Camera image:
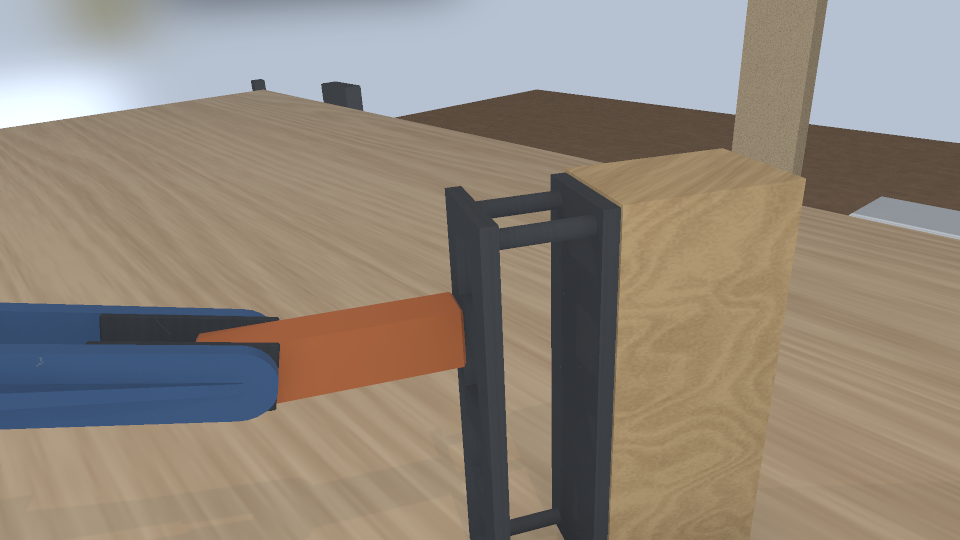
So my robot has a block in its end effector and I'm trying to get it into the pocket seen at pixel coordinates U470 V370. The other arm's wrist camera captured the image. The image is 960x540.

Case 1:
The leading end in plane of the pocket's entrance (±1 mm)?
Yes

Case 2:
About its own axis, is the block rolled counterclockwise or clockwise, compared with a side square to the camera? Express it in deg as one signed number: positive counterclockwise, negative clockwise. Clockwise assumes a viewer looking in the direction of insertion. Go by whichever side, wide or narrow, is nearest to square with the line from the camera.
-29.3

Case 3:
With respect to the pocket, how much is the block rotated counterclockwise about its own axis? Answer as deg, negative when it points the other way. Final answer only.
0.2
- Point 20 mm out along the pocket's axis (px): (396, 385)
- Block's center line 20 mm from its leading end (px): (387, 341)

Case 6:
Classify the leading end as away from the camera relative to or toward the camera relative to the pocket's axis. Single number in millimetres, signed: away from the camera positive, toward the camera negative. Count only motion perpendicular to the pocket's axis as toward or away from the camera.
3
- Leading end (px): (459, 328)
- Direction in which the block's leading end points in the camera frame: [0.96, -0.16, 0.24]
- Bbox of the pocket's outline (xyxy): [461, 327, 479, 414]
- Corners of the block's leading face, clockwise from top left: (453, 295), (463, 311), (466, 362), (456, 343)
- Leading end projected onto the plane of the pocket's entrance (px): (460, 328)
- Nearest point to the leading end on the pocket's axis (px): (469, 370)
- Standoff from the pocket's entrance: 0 mm
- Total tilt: 0.0°
